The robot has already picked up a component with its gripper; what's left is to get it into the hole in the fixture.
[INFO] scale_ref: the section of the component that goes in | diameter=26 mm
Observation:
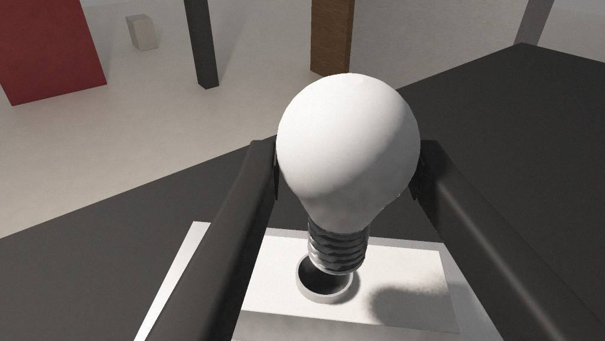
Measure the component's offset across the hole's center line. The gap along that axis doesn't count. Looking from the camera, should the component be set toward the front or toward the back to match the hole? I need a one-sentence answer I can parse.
It should be set toward the back.
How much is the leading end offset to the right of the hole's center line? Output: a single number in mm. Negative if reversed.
+5.0
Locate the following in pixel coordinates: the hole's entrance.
(324, 271)
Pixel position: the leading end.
(336, 252)
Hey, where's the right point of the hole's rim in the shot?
(350, 274)
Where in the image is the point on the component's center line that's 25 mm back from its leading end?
(340, 211)
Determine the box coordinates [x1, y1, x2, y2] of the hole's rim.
[298, 251, 350, 294]
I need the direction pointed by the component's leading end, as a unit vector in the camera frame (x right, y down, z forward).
[0.00, 0.81, 0.59]
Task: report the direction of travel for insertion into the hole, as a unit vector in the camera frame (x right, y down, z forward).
[0.00, 0.81, 0.59]
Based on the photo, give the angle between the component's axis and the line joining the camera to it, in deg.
41°
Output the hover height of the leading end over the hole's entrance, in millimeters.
30.0 mm
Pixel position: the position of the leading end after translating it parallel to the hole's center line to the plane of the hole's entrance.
(332, 293)
